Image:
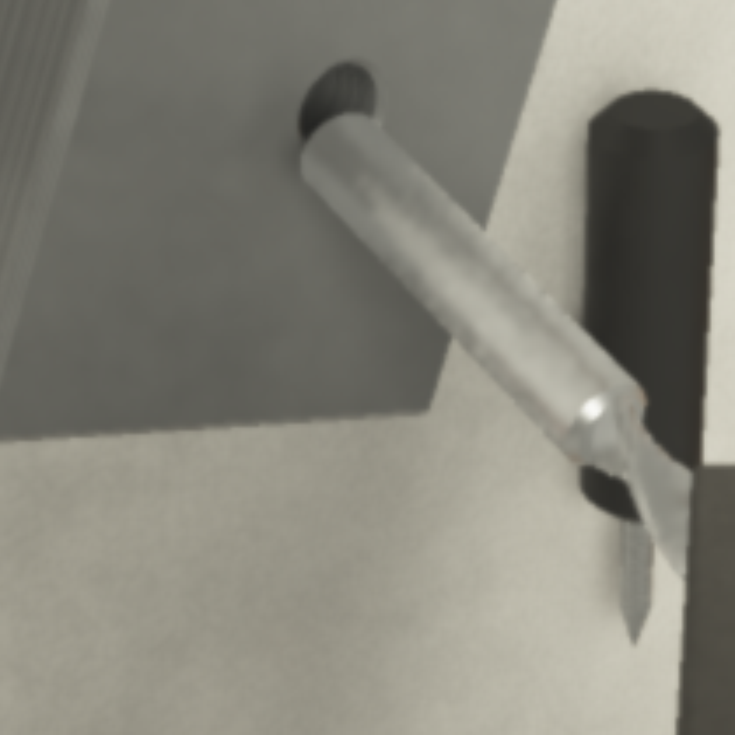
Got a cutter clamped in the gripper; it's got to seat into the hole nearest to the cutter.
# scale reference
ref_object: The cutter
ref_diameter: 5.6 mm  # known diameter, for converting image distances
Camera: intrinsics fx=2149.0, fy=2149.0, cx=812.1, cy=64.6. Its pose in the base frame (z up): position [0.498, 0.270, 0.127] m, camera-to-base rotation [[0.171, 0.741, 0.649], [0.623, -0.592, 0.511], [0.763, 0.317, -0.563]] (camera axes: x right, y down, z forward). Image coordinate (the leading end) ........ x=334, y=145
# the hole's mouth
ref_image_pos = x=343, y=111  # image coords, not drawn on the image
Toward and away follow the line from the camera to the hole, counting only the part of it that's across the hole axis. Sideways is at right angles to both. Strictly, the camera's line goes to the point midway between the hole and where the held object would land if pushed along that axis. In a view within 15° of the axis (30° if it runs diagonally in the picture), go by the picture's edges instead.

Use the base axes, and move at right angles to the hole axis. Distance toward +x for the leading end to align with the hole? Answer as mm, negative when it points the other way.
0.4

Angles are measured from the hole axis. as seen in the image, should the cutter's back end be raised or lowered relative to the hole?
it should be raised.

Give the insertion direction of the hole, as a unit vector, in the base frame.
[0.00, 0.00, -1.00]

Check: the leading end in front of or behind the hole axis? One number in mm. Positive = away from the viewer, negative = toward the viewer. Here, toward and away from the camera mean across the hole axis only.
-1.7

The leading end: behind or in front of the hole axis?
in front

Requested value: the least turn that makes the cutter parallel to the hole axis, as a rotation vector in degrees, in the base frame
[-11, -8, 0]
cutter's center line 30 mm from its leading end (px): x=615, y=435
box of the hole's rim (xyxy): [304, 66, 381, 157]
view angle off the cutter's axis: 48 deg
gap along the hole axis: 2.4 mm
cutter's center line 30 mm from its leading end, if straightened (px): x=678, y=327
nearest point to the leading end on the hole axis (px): x=367, y=124
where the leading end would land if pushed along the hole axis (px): x=310, y=132
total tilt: 13 deg
